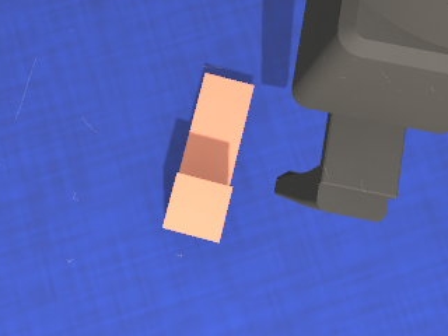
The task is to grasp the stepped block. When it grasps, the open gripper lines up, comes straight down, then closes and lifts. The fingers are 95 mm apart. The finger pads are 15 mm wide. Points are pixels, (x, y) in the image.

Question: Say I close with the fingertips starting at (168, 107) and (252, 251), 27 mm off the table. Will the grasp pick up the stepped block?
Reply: No.
